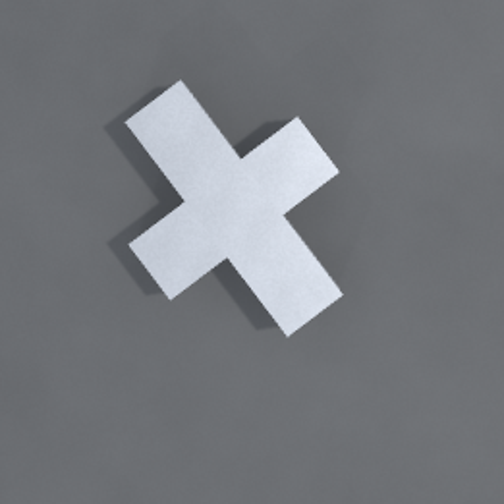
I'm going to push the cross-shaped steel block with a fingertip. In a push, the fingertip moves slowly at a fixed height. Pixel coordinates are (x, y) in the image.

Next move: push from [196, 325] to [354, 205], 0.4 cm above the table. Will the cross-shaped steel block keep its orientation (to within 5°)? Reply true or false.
false
